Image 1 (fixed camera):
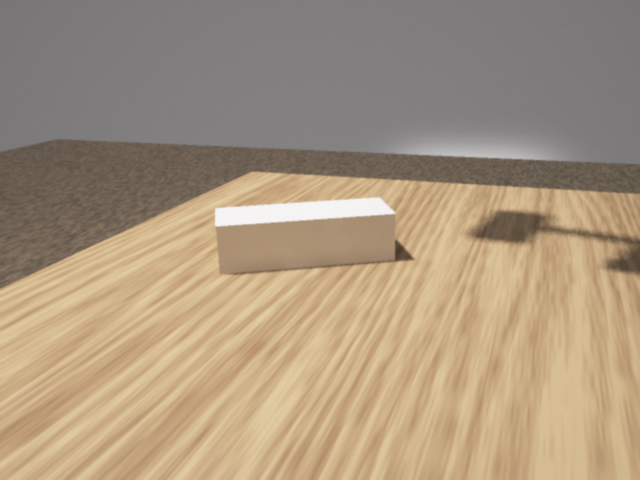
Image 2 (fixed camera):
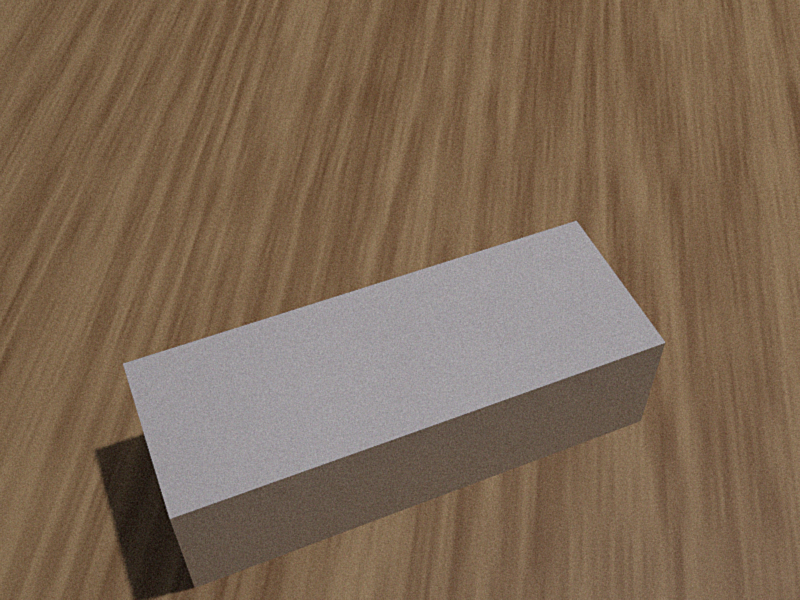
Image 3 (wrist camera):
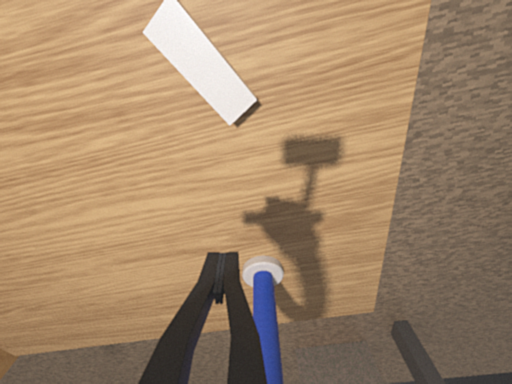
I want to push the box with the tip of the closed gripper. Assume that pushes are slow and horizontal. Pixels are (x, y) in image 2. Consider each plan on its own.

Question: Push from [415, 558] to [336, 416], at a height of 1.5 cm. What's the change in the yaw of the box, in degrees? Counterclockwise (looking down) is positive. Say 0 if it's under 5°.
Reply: -28

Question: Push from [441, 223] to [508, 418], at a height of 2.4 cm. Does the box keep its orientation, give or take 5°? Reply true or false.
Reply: false
